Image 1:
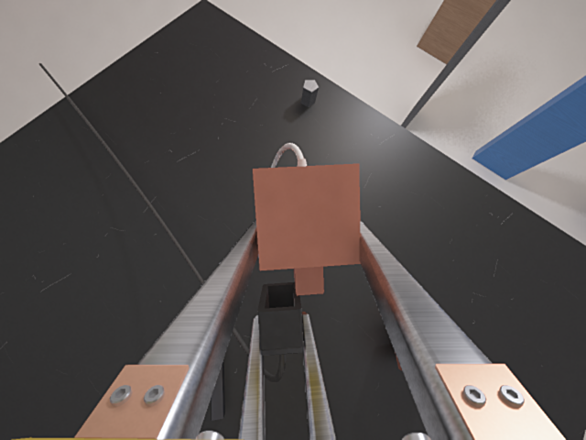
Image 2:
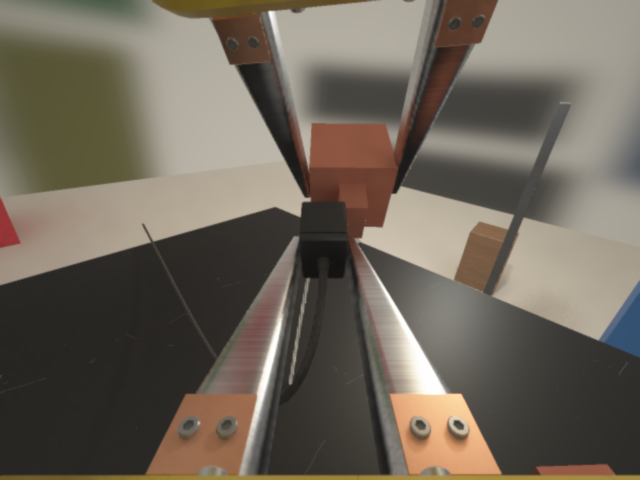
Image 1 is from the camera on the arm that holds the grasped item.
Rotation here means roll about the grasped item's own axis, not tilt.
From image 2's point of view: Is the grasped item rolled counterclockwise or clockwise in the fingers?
clockwise
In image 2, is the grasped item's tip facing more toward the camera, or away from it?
toward
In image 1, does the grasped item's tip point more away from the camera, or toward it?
away
